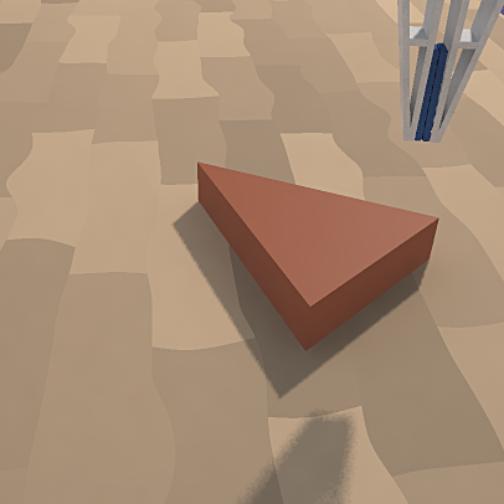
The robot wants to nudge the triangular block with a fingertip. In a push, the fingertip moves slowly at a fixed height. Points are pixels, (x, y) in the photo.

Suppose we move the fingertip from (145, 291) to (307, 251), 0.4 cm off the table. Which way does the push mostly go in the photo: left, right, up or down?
right

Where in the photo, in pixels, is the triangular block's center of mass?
(308, 242)

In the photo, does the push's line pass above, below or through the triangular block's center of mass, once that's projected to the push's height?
Through it

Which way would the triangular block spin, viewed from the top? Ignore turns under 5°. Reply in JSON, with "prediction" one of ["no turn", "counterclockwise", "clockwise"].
{"prediction": "no turn"}
